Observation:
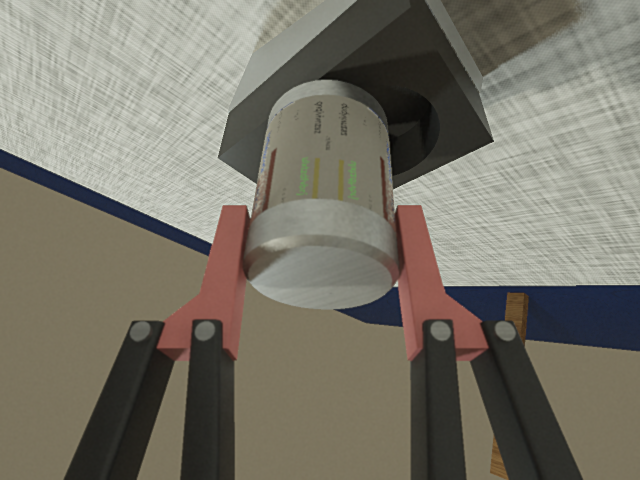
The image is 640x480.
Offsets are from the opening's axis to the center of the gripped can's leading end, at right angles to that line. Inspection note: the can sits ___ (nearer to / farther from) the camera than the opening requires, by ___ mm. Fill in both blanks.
Nearer to, 6.5 mm

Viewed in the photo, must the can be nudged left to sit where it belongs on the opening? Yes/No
No

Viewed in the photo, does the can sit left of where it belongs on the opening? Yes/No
Yes

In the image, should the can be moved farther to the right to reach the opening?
Yes
